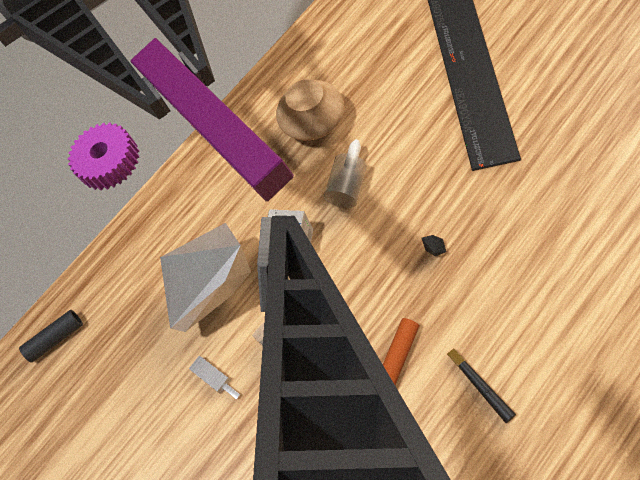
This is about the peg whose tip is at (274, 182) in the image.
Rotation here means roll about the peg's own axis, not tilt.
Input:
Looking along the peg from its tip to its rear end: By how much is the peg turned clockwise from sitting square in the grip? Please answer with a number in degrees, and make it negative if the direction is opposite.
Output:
-6

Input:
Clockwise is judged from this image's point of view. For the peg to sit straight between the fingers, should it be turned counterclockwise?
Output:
No

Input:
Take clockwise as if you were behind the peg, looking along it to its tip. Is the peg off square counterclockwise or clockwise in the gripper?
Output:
Clockwise

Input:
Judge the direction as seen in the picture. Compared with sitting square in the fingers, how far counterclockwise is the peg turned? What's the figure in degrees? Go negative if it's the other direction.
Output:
6
